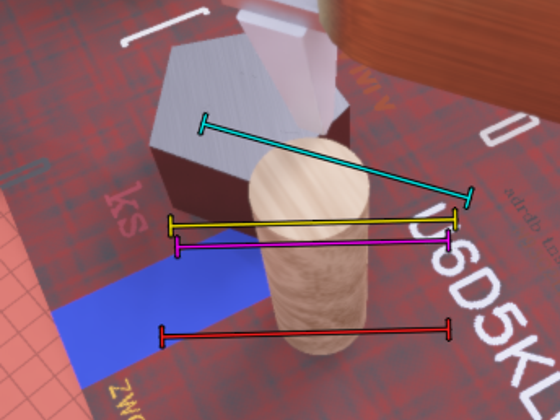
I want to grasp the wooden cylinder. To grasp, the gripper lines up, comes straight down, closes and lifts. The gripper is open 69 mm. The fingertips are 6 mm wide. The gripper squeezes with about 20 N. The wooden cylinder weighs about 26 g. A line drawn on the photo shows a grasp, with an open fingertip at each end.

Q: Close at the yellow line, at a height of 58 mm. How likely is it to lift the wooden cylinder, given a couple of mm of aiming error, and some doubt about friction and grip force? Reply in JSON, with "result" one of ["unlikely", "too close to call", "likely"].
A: {"result": "likely"}
